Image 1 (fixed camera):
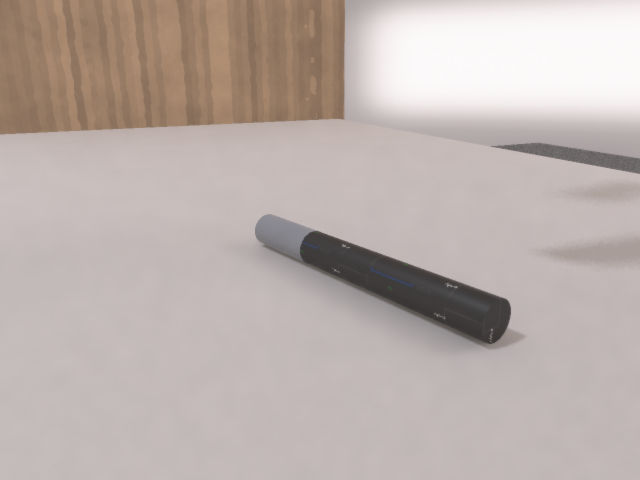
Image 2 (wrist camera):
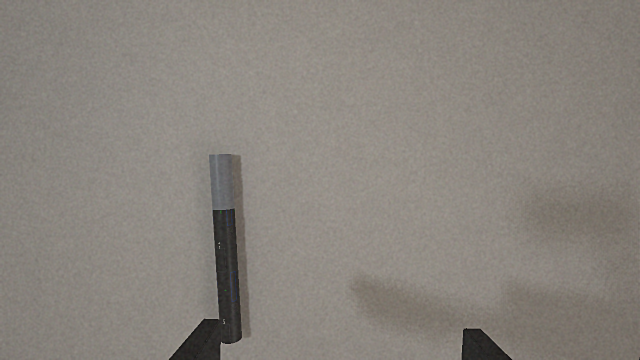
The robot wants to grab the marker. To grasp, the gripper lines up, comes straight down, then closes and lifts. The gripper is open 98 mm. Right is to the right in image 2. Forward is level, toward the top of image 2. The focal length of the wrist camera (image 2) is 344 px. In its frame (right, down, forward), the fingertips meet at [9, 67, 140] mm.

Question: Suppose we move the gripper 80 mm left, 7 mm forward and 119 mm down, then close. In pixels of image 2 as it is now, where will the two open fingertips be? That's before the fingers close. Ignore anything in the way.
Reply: [162, 245] and [292, 250]

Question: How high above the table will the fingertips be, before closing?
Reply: 7 mm

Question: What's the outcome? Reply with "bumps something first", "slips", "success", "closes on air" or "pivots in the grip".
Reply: success

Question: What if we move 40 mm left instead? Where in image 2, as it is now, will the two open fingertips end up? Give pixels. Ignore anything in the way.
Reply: [123, 339] and [363, 347]
